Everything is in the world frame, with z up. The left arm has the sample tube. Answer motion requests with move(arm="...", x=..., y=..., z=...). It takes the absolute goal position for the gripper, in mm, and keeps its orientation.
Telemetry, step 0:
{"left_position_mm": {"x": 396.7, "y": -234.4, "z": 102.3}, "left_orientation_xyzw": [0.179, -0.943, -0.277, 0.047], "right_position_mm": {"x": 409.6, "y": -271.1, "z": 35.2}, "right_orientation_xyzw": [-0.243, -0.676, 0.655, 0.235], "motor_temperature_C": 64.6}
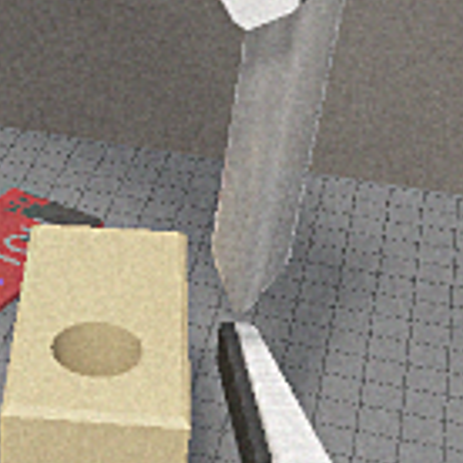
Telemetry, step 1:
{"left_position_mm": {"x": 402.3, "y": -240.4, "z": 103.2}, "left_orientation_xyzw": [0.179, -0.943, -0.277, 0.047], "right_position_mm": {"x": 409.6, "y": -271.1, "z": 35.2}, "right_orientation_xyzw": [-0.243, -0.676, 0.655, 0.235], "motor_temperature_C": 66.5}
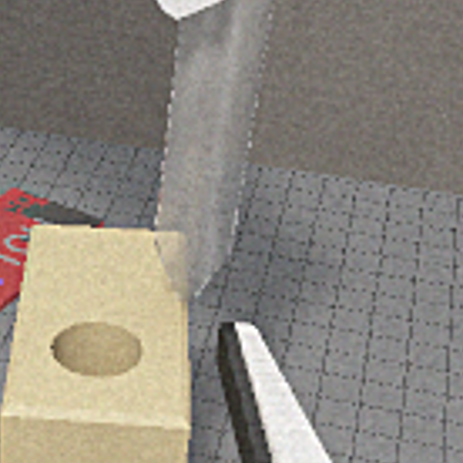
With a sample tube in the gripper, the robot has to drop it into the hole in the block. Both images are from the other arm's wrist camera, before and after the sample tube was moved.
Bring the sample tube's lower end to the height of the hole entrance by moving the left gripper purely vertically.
move(arm="left", x=402.3, y=-240.4, z=102.1)
